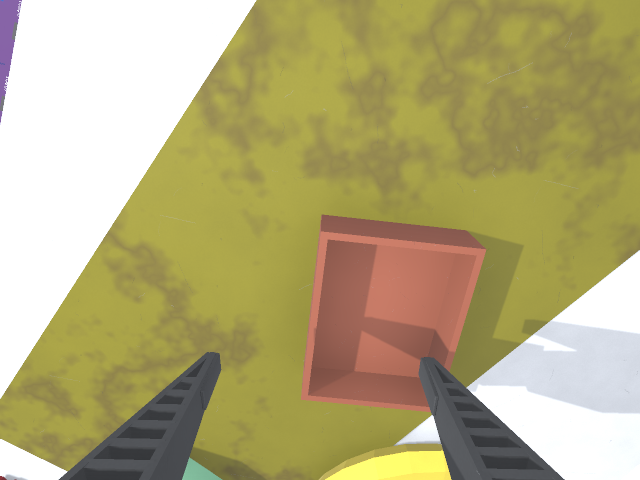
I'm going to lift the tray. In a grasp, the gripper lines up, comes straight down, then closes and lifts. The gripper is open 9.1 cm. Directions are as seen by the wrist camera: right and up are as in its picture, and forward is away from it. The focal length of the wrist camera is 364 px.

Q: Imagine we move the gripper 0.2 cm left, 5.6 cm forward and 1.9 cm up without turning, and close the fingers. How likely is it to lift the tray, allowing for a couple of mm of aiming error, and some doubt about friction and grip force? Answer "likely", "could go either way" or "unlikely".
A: likely

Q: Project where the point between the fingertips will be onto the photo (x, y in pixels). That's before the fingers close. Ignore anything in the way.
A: [317, 301]

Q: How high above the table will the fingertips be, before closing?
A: 1.1 cm
